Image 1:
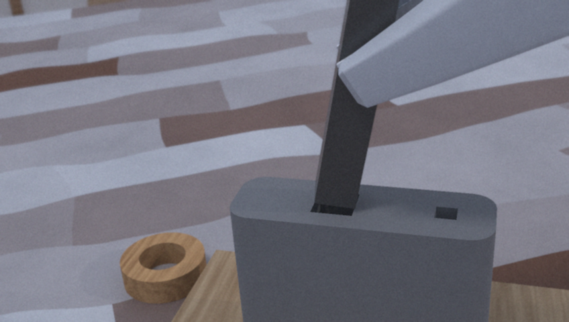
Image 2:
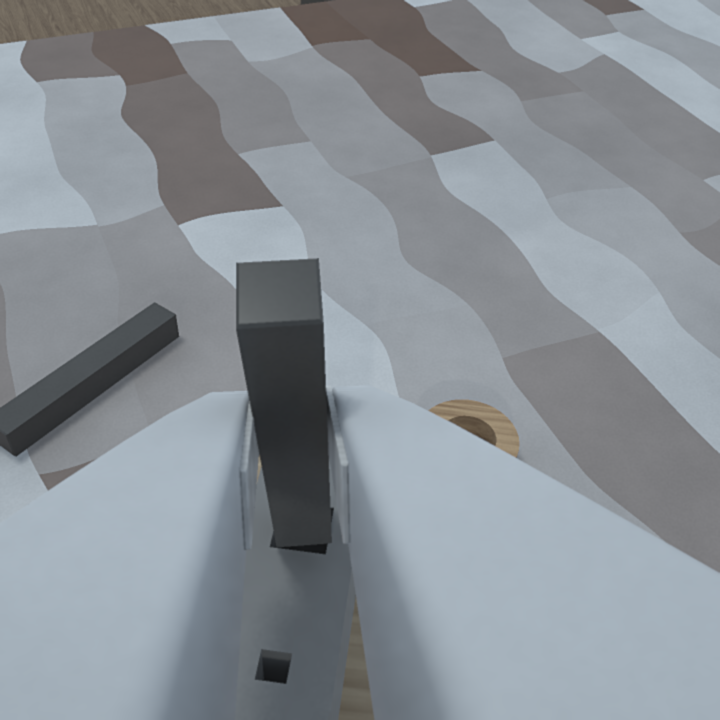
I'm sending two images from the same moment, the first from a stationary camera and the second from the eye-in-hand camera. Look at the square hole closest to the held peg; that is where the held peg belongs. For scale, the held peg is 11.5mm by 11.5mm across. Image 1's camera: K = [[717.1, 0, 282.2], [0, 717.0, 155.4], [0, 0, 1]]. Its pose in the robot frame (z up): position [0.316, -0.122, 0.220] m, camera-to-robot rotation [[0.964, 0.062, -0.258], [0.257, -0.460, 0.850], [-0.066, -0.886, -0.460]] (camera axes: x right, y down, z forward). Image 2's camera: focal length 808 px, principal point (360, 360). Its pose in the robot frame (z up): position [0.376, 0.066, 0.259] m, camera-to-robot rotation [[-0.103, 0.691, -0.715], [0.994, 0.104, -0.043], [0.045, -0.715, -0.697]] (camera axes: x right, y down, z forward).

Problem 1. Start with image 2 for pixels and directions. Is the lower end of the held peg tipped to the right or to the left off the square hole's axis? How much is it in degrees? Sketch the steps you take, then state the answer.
Lower end at (303, 520)
50 mm back along its center line: (289, 394)
If it were straight, that would be at (301, 349)
The difference has a component of 12.2 px to the left
At about 6.08 px/mm, that's 12.2 / 6.08 = 2.0 mm
Its top leans asin(2.0 / 50) = 2° that way, so its lower end points to the right
Answer: Right, 2°
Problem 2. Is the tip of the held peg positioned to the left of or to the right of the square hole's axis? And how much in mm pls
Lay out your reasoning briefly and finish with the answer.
Lower end at (303, 520), square hole at (302, 526)
Gap along the axis ≈ 2.3 mm
Pushed straight in, it lands at (303, 526)
Its miss has a component of 0.6 px to the right
Scale that way ≈ 4.69 px/mm
Offset = 0.6 / 4.69 = 0.1 mm
Answer: Right, 0.1 mm
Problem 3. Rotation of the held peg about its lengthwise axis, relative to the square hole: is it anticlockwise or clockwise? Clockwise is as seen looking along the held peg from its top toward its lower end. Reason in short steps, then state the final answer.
Across its lower end, its midline runs from (278, 522) to (328, 518)
Matched to the square hole, that would run from (278, 517) to (327, 523)
So it's rolled about 12° anticlockwise
Answer: Anticlockwise
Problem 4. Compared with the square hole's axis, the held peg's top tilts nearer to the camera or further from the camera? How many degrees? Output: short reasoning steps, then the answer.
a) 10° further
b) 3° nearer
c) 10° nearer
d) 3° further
If it were straight, the held peg would be seen about 34° from end-on
It's seen about 24° from end-on
Its top leans 34 - 24 = 10° nearer to the camera, so its lower end points further from the camera
Answer: c
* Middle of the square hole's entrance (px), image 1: (335, 203)
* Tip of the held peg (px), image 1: (334, 195)
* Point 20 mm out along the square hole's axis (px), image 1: (332, 140)
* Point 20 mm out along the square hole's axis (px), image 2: (302, 468)
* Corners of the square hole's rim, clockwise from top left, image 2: (280, 500), (334, 507), (325, 554), (269, 547)
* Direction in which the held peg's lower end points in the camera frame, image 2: [-0.01, 0.57, 0.82]
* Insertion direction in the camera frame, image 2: [-0.04, 0.72, 0.70]
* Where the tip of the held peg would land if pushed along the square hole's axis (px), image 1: (334, 202)
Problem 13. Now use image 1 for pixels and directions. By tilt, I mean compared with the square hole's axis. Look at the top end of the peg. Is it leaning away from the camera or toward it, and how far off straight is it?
Toward the camera, 3 degrees
